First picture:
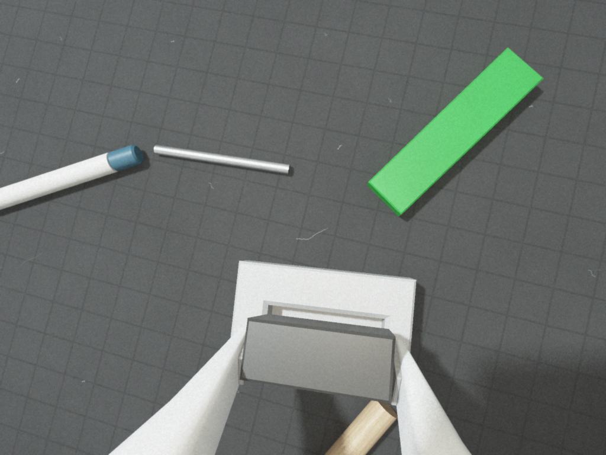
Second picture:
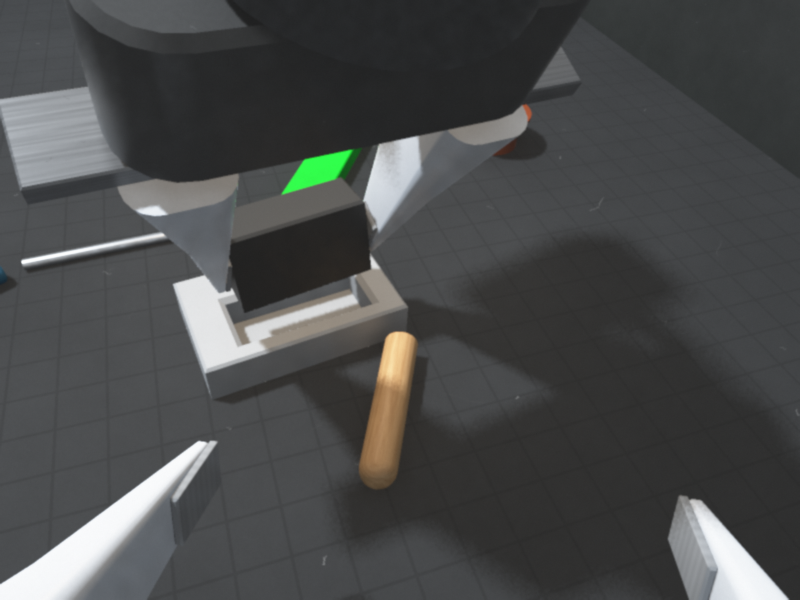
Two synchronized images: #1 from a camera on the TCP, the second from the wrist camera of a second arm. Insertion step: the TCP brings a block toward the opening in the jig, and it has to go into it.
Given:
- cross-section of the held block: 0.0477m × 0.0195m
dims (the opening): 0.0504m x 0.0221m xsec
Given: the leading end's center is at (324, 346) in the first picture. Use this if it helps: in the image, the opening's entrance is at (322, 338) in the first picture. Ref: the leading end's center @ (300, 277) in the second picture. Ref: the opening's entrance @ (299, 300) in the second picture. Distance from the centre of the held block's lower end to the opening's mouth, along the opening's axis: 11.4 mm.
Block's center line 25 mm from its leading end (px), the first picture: (317, 356)
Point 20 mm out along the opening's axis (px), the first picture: (319, 351)
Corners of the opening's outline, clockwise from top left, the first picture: (267, 305), (385, 319), (380, 373), (261, 357)
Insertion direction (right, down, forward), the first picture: [0.11, 0.07, 0.99]
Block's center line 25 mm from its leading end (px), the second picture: (289, 219)
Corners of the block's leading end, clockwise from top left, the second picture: (232, 284), (349, 246), (368, 270), (246, 312)
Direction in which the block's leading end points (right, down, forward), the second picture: [0.04, 0.77, 0.64]
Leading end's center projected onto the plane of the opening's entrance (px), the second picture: (302, 300)
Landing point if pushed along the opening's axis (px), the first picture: (326, 339)

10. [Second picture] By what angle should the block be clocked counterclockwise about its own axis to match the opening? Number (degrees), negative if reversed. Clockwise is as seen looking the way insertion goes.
0

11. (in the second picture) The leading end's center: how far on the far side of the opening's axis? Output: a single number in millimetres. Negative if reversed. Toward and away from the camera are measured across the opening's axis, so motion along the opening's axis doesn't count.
0

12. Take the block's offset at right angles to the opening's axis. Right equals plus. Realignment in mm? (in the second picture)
-1 mm

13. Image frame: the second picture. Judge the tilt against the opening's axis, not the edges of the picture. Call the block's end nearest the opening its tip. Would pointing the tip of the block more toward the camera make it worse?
Yes

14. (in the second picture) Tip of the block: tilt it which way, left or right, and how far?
5° to the left
